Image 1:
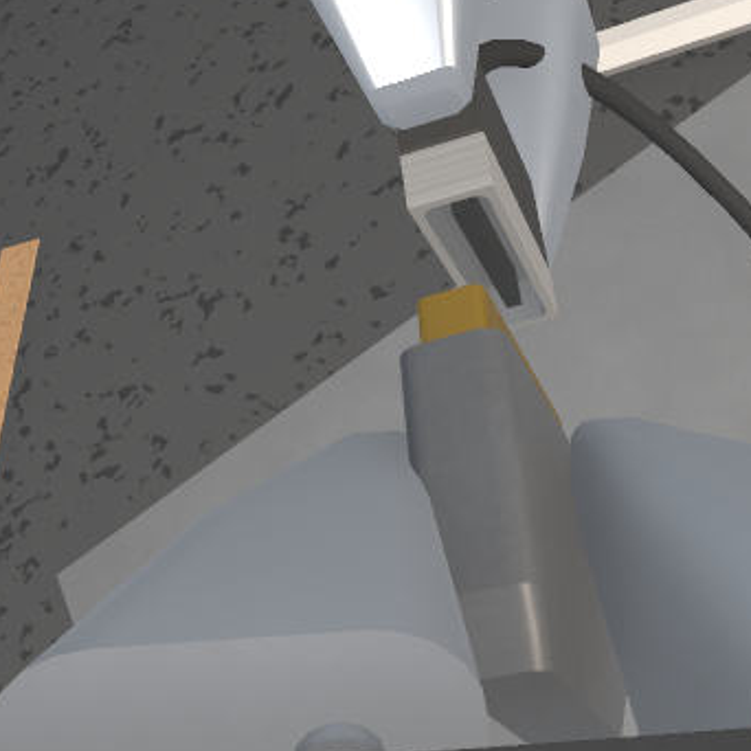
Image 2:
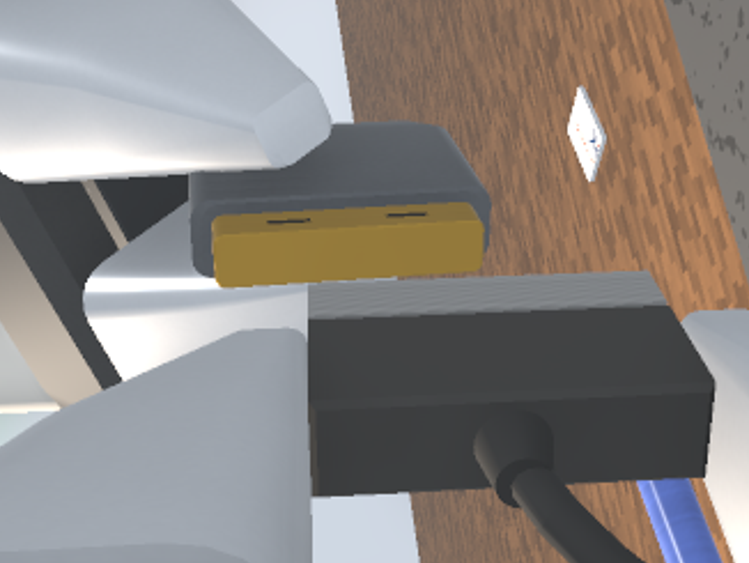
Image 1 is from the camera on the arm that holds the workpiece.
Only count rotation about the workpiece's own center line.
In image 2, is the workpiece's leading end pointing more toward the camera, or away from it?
Toward
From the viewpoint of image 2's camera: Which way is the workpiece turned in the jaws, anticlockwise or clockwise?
Clockwise
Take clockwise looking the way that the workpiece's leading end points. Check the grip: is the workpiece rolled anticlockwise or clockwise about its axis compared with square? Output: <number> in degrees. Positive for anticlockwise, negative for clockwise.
22.2
